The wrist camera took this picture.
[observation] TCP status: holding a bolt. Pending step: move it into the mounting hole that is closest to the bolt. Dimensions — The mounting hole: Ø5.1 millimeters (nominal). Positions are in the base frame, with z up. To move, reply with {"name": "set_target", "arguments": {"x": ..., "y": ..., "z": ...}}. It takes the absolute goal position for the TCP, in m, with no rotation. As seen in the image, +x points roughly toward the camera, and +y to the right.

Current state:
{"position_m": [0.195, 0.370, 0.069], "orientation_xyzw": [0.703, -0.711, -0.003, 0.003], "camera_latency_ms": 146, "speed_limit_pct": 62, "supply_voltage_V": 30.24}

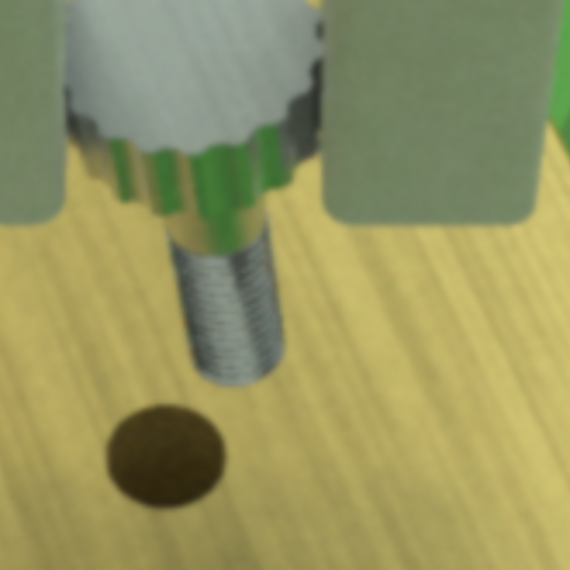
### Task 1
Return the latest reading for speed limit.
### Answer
62%
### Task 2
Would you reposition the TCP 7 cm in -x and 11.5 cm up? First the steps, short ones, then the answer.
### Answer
Now at [0.195, 0.370, 0.069]
Move by [-0.070, 0.000, 0.115]
x: 0.195 - 0.070 = 0.125
y: 0.370 + 0.000 = 0.370
z: 0.069 + 0.115 = 0.184
So: {"name": "set_target", "arguments": {"x": 0.125, "y": 0.370, "z": 0.184}}
